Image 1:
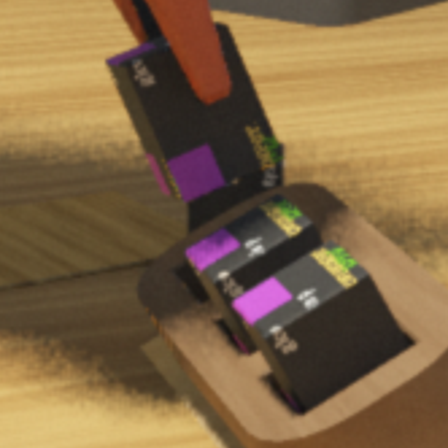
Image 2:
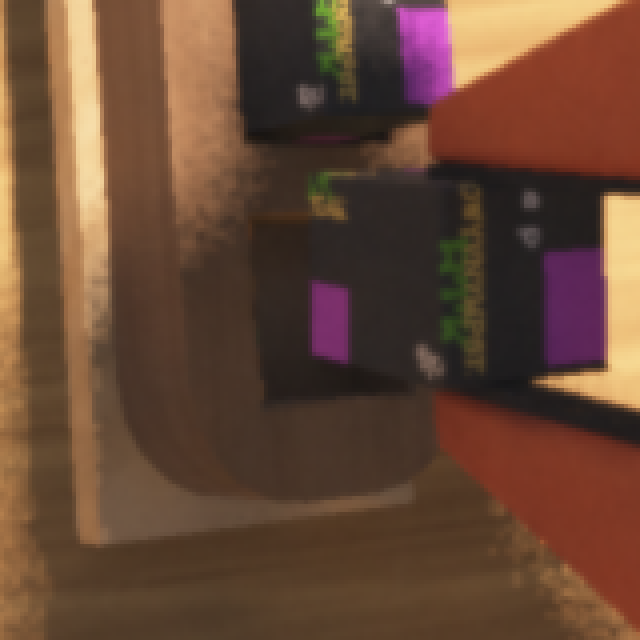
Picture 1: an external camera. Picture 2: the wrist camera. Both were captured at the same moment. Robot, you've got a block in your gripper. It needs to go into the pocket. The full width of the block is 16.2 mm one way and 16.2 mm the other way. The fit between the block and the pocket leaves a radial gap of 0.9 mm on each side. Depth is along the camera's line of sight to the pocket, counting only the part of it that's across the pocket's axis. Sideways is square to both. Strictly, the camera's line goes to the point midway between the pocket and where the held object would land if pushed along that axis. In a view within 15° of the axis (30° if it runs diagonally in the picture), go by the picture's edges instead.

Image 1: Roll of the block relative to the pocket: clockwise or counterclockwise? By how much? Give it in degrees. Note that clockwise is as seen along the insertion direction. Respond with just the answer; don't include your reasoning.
Counterclockwise, 2°
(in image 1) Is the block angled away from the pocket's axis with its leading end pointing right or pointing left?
Left
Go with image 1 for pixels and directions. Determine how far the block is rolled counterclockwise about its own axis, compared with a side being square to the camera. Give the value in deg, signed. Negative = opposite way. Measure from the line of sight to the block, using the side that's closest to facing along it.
10
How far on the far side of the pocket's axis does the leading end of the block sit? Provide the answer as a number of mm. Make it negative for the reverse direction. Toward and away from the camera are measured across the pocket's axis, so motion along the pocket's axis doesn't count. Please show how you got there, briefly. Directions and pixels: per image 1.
Image 1: leading end at [223, 177], pocket at [237, 255]
Image 2: leading end at [385, 257], pocket at [333, 306]
Let g be the gap along the axis, d the offset away from image 1's camera, and s the offset to the right in image 1
s ≈ 4.1 mm
In image 1 it looks 11.2 mm out along the axis: 0.93 g + 0.37 d = 11.2
In image 2 it looks -4.1 mm across the axis (down is positive): 0.99 d - 0.12 s = -4.1
Solving: g = 13.5 mm, d = -3.6 mm
Answer: -3.6
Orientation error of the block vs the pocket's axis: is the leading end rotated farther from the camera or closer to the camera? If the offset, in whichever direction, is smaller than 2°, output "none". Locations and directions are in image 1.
Closer
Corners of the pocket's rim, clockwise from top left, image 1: [172, 269], [271, 209], [305, 239], [202, 302]
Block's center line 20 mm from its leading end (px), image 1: [170, 54]
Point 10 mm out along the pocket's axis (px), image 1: [206, 202]
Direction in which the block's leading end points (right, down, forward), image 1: [0.33, 0.90, 0.28]
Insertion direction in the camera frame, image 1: [0.37, 0.81, 0.46]
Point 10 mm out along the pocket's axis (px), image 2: [396, 301]
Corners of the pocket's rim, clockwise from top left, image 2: [251, 218], [396, 214], [412, 391], [265, 406]
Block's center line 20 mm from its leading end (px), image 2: [512, 279]
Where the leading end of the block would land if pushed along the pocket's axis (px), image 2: [300, 267]
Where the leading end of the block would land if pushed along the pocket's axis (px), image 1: [265, 249]
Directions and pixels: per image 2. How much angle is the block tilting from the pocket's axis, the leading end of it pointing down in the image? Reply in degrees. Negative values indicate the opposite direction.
-9
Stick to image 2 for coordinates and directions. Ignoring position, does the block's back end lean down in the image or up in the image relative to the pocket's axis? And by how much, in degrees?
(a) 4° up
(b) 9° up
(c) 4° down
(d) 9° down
d
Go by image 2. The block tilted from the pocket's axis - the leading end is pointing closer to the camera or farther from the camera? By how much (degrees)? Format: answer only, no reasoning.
Farther, 8°
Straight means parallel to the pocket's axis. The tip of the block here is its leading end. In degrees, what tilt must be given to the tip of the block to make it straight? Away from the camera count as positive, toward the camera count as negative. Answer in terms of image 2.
-8°
